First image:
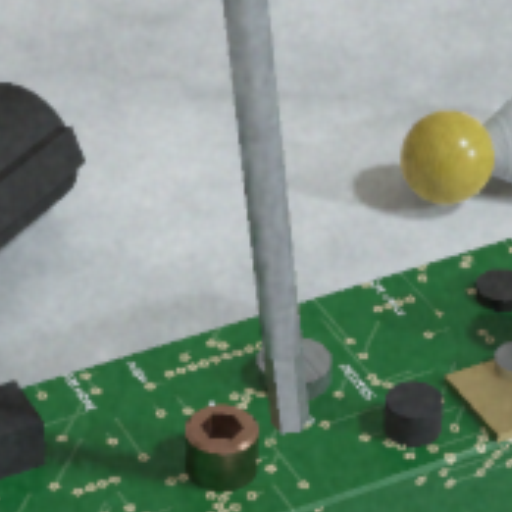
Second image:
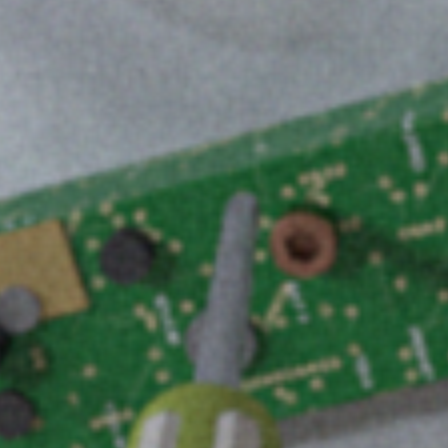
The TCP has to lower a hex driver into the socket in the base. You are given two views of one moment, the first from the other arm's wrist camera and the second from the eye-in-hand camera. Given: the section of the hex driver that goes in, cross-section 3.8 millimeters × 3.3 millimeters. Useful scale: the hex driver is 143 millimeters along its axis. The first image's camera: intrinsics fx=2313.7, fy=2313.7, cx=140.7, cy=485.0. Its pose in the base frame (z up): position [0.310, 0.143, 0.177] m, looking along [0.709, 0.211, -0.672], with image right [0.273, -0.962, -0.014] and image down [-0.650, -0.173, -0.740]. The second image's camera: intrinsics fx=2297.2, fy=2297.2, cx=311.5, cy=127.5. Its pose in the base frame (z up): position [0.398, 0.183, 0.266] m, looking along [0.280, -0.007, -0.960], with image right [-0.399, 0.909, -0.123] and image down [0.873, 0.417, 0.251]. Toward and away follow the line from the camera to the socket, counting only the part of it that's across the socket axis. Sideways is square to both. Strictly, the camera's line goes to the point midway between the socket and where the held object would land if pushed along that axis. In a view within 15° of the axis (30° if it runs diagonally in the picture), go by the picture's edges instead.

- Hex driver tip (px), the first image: (290, 422)
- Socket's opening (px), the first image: (221, 426)
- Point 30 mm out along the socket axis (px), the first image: (224, 178)
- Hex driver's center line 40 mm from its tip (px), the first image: (255, 90)
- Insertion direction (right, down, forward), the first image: [0.01, 0.74, 0.67]
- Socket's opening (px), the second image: (302, 247)
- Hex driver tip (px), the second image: (244, 208)
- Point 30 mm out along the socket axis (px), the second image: (263, 338)
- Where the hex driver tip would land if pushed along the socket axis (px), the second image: (250, 196)
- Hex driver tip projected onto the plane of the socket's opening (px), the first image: (289, 457)
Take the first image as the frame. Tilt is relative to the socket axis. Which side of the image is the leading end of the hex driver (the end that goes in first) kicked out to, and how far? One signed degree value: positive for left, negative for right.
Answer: -6°
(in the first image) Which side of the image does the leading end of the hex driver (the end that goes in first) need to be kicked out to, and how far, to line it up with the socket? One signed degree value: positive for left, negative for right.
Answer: 6°
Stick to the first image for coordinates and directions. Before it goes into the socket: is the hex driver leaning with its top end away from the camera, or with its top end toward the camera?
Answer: toward
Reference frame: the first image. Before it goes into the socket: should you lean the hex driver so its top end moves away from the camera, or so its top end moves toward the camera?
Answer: away
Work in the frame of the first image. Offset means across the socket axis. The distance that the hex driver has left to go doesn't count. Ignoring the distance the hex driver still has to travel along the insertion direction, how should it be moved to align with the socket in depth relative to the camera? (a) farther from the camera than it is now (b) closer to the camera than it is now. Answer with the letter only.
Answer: a
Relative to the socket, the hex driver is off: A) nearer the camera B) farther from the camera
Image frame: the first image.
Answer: A
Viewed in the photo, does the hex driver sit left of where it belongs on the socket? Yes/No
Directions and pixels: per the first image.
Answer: No
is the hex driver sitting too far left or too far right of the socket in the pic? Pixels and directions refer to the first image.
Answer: too far right
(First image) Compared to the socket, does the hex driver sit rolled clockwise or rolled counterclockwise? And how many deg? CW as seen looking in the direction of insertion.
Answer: Hard to tell from this view: probably between 1° counterclockwise and 30° counterclockwise. A closer look or another angle would help.
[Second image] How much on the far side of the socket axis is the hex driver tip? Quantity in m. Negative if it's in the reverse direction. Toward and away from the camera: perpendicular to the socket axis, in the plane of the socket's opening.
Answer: -0.0027
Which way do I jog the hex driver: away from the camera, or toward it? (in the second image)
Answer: away
